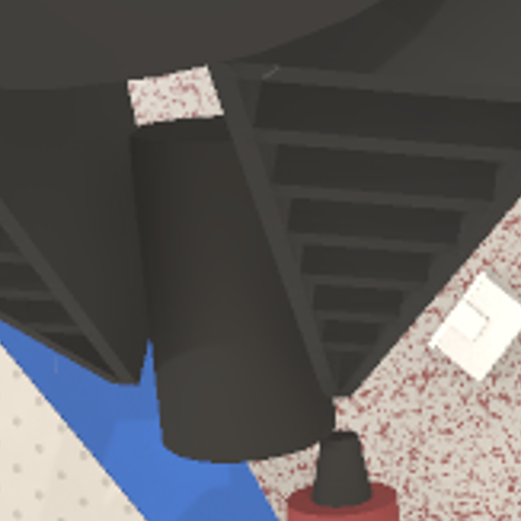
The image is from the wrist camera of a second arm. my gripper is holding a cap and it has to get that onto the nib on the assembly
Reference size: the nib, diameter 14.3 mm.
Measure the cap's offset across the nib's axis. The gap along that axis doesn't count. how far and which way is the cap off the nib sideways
9.9 mm left
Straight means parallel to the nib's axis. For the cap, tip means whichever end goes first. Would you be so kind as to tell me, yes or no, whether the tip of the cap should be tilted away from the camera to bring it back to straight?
No
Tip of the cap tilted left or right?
Right
